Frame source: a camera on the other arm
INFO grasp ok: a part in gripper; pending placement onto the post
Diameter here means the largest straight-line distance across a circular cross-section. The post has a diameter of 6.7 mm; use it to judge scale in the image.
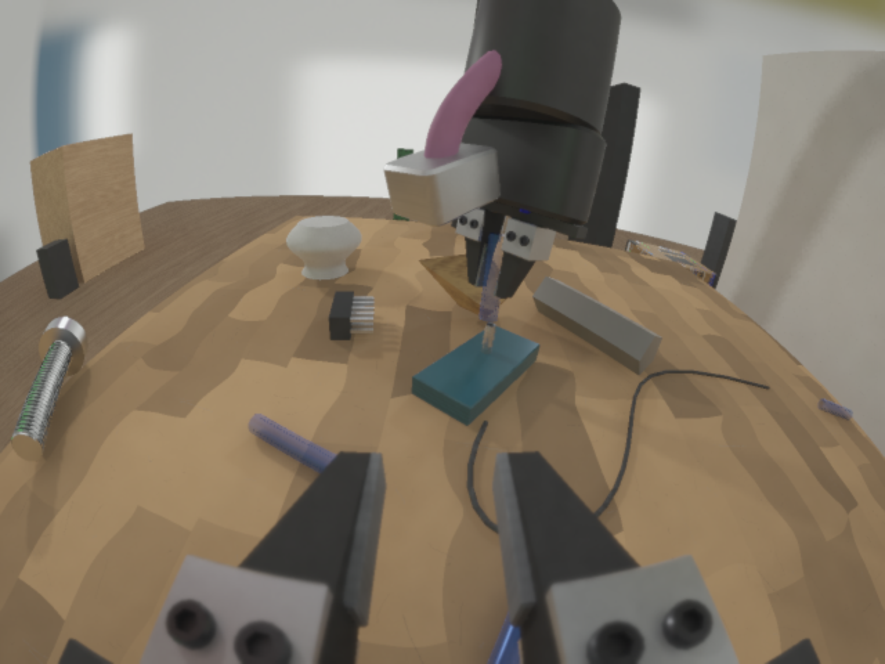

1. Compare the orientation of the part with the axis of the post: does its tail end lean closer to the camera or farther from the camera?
farther
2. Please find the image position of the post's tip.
(491, 324)
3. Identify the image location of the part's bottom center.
(487, 319)
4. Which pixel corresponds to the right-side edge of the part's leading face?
(497, 320)
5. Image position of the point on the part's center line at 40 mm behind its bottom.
(497, 249)
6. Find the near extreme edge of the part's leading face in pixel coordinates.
(487, 322)
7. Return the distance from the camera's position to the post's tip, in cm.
20.7 cm
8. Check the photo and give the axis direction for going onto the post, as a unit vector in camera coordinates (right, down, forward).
[-0.09, 0.86, 0.50]
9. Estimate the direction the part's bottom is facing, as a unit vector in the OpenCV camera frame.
[-0.09, 0.92, 0.37]
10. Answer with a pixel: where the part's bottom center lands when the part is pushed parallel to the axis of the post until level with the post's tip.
(487, 322)
